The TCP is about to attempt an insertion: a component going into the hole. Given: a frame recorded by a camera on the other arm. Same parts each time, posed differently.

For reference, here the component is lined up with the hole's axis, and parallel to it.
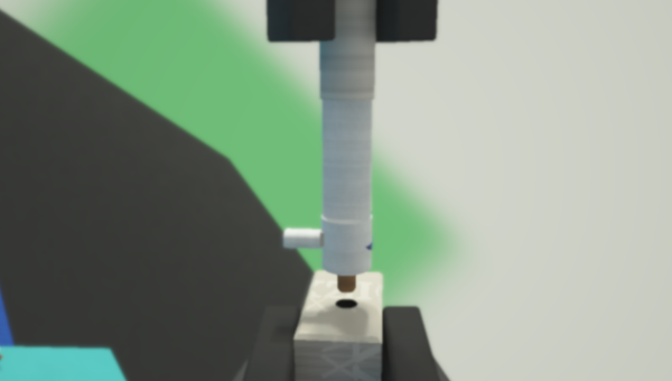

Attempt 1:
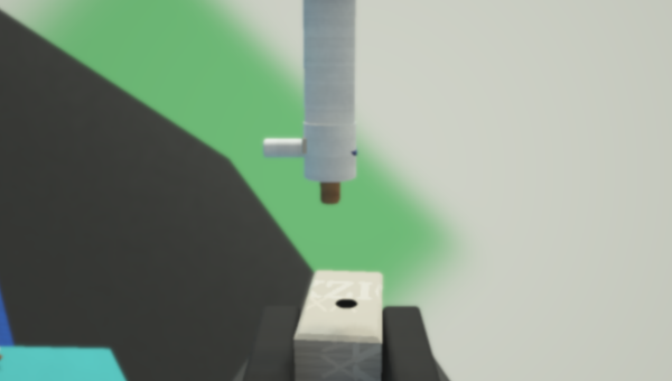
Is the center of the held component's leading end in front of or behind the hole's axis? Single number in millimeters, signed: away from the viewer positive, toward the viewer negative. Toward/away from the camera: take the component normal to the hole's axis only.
-0.9
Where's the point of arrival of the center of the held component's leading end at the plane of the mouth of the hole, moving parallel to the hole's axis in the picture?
(330, 305)

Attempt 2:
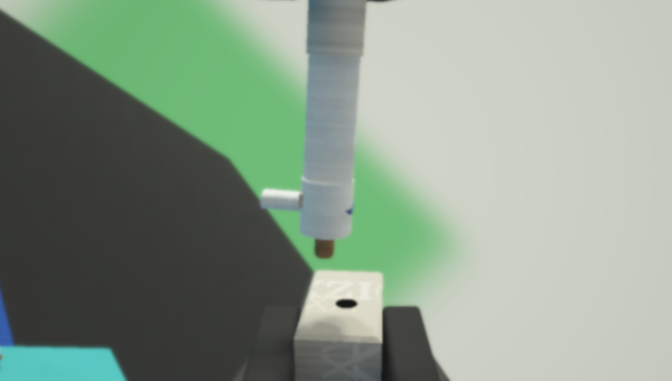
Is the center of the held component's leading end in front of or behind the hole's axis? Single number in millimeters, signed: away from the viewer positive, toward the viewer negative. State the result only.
-1.9
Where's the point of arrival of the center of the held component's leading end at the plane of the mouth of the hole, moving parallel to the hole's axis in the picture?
(324, 307)
